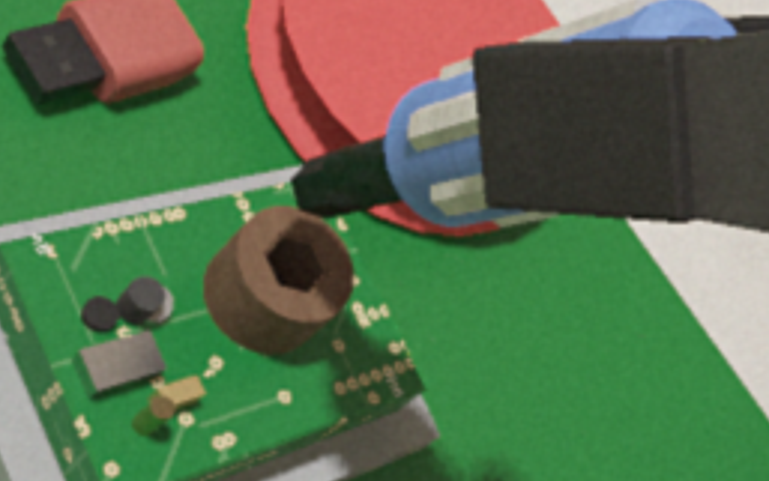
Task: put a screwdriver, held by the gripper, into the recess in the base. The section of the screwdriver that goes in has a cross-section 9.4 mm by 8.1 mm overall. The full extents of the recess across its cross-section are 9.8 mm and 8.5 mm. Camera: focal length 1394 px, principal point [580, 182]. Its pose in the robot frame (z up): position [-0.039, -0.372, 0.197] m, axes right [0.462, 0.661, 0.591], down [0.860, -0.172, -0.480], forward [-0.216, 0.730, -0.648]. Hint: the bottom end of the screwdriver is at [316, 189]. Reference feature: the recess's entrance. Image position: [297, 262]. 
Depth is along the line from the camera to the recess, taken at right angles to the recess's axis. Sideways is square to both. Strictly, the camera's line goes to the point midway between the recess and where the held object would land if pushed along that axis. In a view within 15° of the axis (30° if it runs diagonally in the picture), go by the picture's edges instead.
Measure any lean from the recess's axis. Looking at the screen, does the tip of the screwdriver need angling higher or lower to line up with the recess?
Lower
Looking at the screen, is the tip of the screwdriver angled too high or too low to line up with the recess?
Too high
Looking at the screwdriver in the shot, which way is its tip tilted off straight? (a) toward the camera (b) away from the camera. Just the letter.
b
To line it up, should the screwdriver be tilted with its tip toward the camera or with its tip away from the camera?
Tilt it 15.1° with its tip toward the camera.
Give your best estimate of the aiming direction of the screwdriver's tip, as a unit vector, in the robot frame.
[-0.34, 0.12, -0.93]
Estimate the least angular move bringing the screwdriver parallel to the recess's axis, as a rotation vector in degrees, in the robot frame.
[-7, -20, 0]
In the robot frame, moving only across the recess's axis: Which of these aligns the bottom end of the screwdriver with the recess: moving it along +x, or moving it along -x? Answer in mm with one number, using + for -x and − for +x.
-6.3
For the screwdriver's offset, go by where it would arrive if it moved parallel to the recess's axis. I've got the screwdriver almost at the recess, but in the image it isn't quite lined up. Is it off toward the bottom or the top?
top
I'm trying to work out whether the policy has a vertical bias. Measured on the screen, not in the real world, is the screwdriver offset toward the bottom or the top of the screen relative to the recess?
Top
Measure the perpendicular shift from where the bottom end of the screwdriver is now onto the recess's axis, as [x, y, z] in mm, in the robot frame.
[6.3, 0.1, 0.0]
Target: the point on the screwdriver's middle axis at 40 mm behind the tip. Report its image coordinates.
[471, 146]
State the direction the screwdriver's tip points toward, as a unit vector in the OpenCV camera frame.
[-0.63, 0.14, 0.77]
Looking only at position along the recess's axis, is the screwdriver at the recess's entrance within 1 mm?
No
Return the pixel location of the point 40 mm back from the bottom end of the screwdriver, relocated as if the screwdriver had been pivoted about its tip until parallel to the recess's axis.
[462, 40]
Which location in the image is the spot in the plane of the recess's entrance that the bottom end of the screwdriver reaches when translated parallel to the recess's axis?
[279, 226]
